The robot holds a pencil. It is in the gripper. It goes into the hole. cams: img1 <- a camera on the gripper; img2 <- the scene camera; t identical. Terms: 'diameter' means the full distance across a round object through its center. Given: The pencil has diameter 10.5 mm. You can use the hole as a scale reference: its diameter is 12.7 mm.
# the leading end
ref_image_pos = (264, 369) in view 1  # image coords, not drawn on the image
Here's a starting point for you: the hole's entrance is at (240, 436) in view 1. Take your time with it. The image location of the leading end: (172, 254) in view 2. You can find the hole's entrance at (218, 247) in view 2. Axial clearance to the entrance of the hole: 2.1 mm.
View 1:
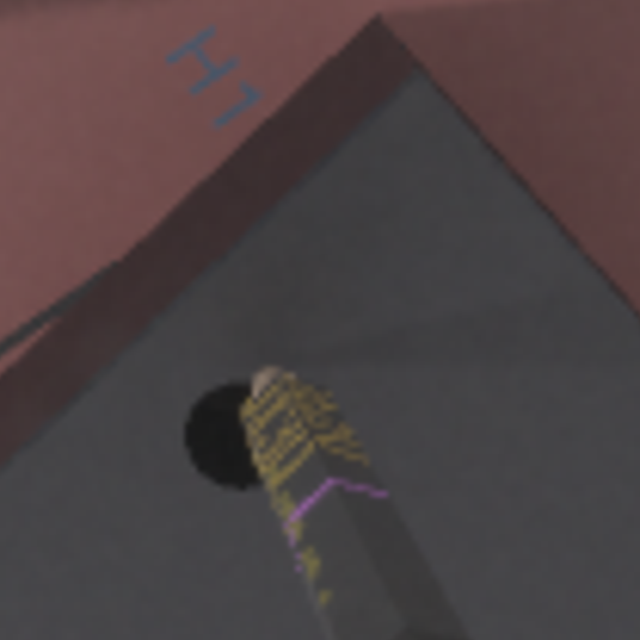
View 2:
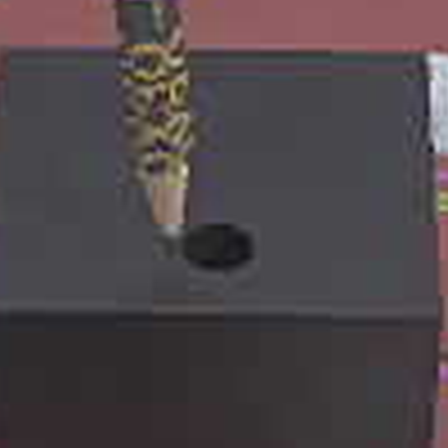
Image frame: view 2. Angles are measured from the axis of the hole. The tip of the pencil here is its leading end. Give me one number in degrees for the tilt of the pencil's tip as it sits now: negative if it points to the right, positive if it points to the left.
-4°

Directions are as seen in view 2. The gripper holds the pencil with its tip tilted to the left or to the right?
The tip is tilted to the right.

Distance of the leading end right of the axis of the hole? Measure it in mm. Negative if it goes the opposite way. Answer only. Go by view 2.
-8

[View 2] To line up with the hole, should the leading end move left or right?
right

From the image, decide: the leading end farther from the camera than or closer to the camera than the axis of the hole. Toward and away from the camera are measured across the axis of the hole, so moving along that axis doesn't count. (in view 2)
closer

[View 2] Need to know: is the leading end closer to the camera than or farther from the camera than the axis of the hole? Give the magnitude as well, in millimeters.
closer, 4 mm

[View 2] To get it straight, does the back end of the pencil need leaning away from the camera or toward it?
Toward the camera

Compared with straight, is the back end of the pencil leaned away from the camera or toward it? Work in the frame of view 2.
Away from the camera
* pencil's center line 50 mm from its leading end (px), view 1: (334, 513)
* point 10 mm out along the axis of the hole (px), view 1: (242, 463)
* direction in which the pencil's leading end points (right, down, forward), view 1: [-0.28, -0.38, 0.88]
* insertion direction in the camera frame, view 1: [-0.19, -0.39, 0.90]
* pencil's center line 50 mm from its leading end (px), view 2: (147, 10)
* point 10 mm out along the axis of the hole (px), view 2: (218, 203)
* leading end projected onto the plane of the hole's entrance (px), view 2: (172, 263)
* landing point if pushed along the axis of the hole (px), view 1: (263, 364)
